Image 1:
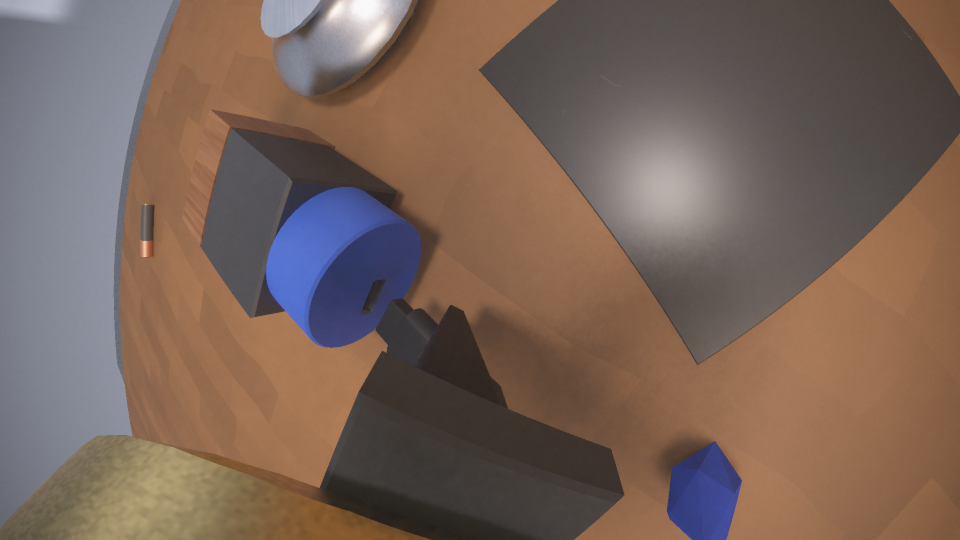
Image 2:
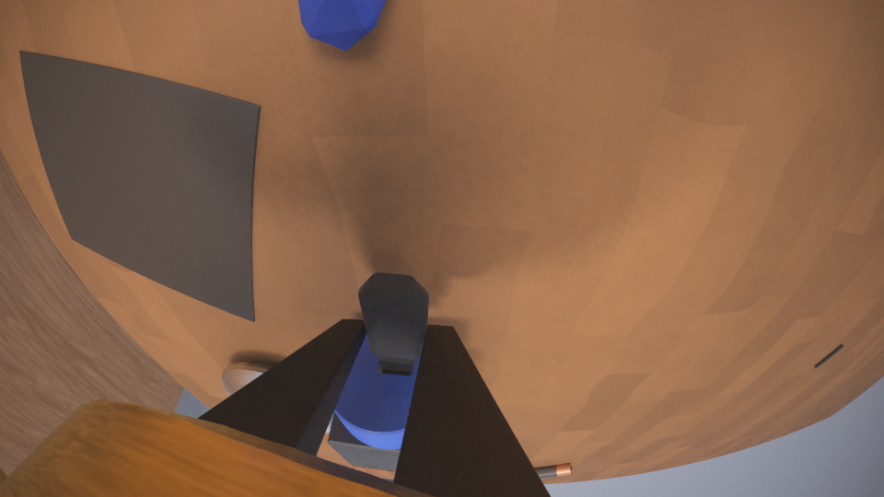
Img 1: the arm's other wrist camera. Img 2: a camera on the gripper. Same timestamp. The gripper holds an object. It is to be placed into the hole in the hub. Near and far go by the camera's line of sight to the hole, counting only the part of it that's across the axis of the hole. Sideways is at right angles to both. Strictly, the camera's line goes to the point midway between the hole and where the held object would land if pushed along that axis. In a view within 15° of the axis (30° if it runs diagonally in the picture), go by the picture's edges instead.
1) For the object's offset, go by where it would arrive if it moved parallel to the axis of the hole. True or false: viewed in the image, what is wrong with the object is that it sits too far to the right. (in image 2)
True
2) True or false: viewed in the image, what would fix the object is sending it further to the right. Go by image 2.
False
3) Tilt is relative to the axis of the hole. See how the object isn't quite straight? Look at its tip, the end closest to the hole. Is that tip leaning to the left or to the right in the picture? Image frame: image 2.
Left
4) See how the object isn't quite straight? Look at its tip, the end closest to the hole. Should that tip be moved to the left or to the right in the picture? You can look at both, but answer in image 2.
Right
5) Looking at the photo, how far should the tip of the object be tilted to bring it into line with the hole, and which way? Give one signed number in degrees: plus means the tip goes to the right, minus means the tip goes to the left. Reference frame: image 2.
3°
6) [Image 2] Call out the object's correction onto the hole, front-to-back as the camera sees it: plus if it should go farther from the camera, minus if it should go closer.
-0.6 mm
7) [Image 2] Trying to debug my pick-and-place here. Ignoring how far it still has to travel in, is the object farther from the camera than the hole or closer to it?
Farther
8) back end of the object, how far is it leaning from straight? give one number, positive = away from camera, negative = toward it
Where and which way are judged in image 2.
-6°
